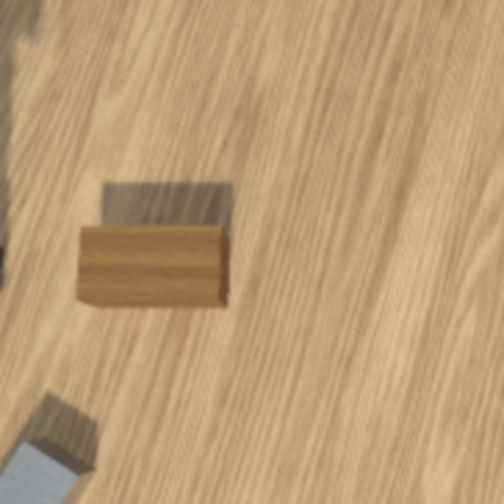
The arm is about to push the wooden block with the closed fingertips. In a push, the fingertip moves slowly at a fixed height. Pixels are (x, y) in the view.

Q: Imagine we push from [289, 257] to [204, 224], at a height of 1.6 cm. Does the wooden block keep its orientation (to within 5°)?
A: No.
